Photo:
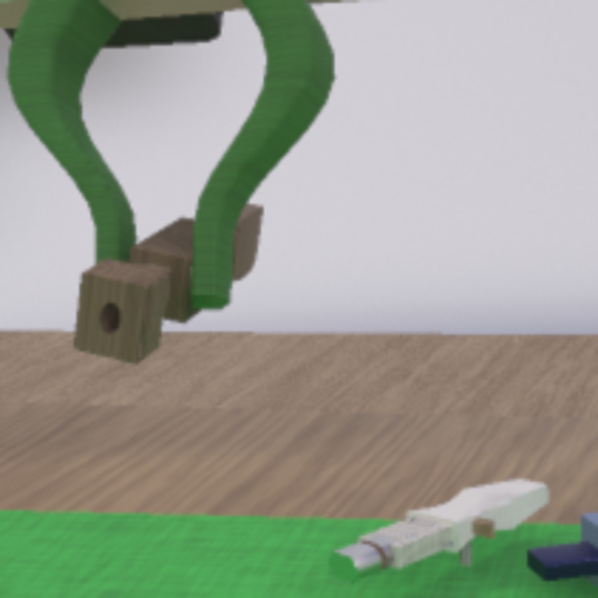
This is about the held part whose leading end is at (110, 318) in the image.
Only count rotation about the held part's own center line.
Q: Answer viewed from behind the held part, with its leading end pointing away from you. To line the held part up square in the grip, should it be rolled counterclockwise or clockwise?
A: clockwise
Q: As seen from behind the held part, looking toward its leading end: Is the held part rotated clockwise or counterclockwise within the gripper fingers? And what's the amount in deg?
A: counterclockwise, 13 degrees
